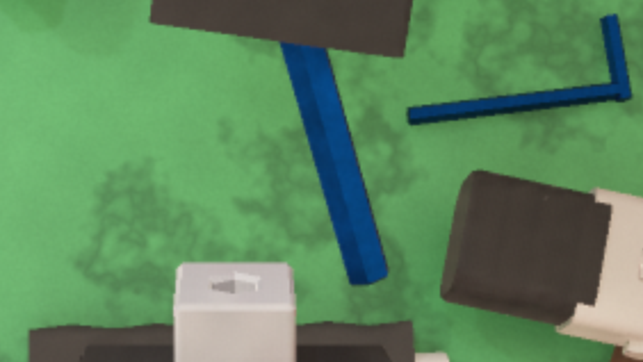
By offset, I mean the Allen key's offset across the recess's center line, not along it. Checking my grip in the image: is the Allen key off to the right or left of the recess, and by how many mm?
Right, 10.8 mm
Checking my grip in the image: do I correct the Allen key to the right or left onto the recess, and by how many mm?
Left, 10.8 mm
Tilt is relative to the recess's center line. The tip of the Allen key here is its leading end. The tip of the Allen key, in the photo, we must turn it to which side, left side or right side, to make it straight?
left
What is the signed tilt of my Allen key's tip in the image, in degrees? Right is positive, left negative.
17°
